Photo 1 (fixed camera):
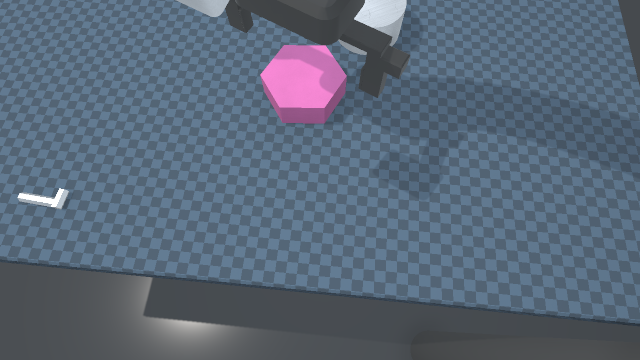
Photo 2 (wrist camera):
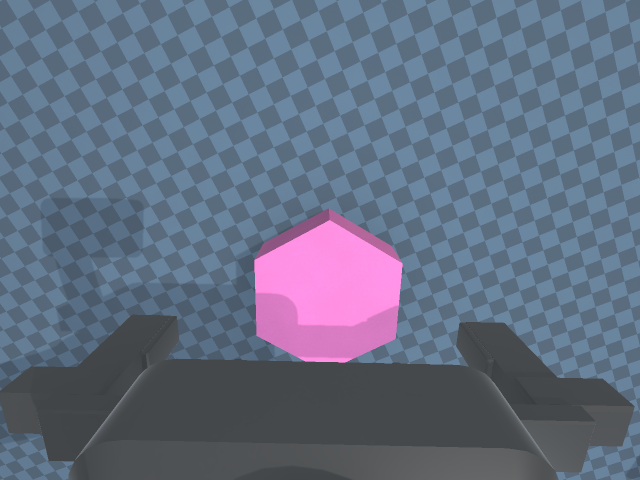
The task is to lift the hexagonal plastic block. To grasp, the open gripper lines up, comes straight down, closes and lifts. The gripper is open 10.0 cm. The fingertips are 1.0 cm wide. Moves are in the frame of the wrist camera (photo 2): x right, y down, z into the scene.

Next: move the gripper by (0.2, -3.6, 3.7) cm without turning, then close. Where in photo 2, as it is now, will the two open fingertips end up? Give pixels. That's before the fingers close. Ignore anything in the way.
(213, 231) and (430, 235)

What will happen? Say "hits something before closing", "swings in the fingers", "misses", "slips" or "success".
slips

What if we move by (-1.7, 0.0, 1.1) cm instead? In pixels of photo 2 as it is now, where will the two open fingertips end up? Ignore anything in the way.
(146, 320) and (402, 326)

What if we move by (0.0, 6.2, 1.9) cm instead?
(197, 467) and (439, 472)
